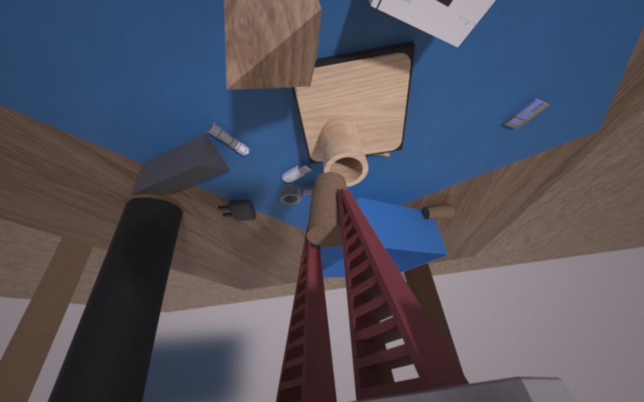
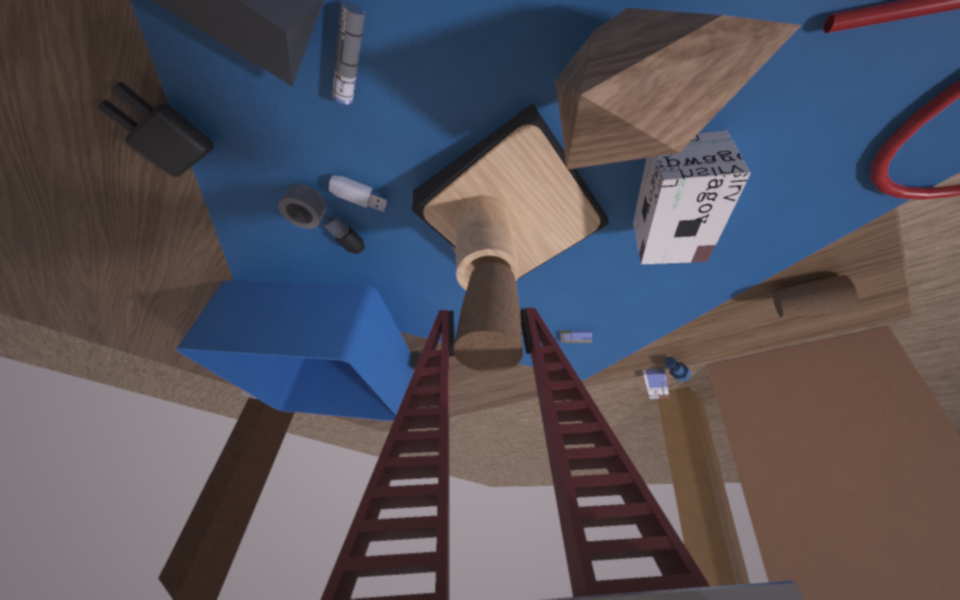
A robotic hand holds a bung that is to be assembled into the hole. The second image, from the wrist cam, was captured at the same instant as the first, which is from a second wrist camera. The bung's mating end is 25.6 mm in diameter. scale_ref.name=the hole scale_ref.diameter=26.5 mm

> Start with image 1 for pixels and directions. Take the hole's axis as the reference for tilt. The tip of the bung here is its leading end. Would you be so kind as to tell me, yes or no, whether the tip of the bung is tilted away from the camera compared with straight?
No
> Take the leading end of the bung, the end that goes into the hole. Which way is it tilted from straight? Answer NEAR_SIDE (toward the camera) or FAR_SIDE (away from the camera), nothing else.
NEAR_SIDE
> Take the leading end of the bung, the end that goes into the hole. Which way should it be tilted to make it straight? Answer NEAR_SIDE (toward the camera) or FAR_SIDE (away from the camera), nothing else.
FAR_SIDE
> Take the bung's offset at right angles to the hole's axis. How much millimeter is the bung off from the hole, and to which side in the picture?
12.8 mm to the left
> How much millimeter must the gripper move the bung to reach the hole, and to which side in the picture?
12.8 mm to the right
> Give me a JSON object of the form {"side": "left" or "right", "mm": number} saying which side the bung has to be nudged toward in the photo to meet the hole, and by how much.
{"side": "right", "mm": 12.8}
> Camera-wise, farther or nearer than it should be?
Nearer
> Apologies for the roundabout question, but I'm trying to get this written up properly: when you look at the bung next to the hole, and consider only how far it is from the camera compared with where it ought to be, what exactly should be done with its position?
Move it farther from the camera
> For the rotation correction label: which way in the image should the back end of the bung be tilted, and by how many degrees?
Right, 6°
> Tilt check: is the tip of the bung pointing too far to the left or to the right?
right
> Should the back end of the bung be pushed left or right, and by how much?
Right, 6°
